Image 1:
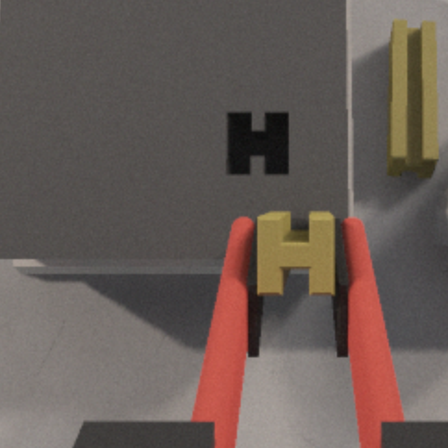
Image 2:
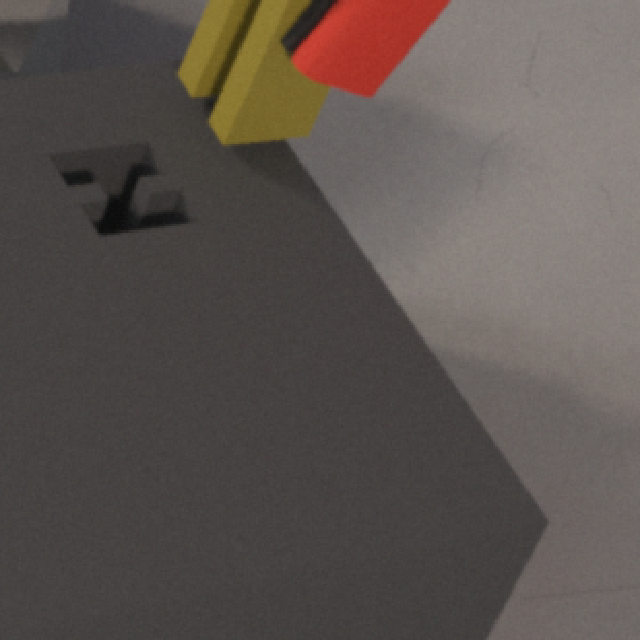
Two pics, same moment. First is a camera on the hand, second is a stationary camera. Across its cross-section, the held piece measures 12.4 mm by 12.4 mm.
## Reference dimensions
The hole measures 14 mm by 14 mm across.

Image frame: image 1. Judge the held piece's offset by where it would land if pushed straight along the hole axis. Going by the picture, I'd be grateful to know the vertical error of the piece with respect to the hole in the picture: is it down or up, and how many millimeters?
Down, 21.3 mm

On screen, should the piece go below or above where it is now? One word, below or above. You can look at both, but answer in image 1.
above

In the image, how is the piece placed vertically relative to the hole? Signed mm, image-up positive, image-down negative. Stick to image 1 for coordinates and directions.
-21.3 mm

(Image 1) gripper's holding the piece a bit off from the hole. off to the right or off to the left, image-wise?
to the right

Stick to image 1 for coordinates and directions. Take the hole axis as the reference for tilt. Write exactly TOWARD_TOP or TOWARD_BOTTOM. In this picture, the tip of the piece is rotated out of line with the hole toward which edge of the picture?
TOWARD_TOP
